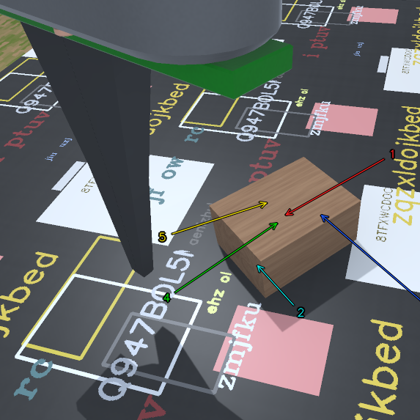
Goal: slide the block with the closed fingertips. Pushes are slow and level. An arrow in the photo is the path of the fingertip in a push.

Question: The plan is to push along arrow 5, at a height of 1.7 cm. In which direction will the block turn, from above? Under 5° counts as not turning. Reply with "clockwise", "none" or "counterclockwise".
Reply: clockwise

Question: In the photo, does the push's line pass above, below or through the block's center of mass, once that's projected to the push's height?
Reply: Above it

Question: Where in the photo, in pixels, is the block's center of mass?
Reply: (285, 223)

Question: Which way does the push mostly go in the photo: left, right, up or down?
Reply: right
